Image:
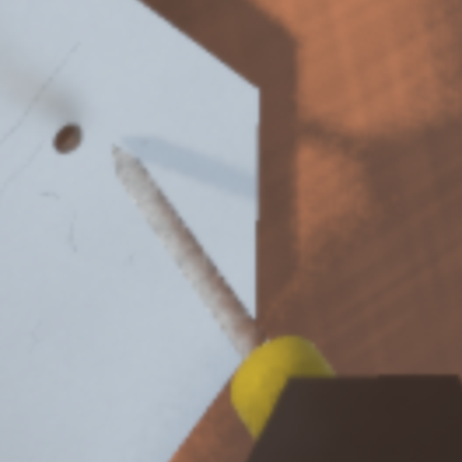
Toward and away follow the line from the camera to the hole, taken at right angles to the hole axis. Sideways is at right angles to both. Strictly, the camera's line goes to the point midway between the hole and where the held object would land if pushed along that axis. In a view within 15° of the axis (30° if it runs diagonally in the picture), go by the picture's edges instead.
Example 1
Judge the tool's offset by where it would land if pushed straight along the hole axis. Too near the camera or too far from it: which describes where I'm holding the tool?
Too far from it.
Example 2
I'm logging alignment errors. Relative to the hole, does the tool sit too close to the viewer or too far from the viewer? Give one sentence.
It sits too far from the viewer.
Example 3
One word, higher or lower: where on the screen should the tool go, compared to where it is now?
lower
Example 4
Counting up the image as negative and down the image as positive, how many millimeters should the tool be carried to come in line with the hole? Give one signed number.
+2.0 mm
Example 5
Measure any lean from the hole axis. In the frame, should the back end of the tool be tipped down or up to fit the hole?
up
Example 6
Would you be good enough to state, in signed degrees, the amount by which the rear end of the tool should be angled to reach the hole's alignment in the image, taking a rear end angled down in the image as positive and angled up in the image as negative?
-8°
